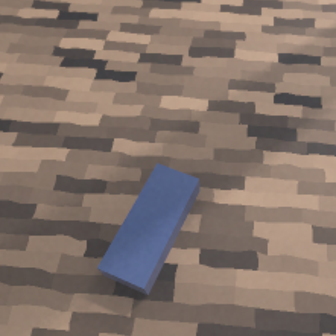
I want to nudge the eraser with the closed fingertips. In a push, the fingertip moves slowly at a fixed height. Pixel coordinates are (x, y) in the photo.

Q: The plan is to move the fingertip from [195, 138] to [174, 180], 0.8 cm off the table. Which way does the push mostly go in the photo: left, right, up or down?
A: down

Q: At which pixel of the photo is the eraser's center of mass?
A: [152, 225]

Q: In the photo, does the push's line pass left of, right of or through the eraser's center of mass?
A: Through it

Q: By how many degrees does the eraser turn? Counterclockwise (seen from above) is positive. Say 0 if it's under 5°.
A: 0
